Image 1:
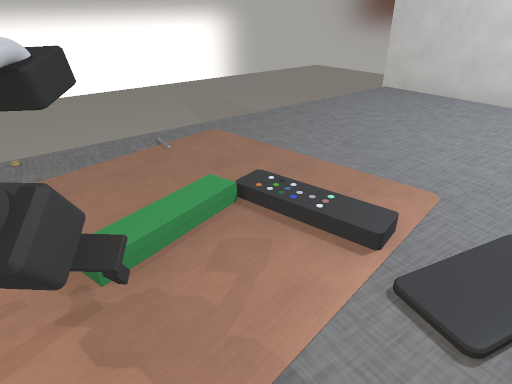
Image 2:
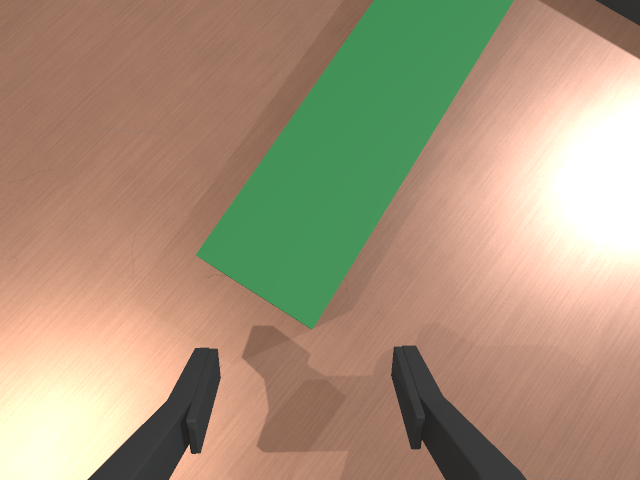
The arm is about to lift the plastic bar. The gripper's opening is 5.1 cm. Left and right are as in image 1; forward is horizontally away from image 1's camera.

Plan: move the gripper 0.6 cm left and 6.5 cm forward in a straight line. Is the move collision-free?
No
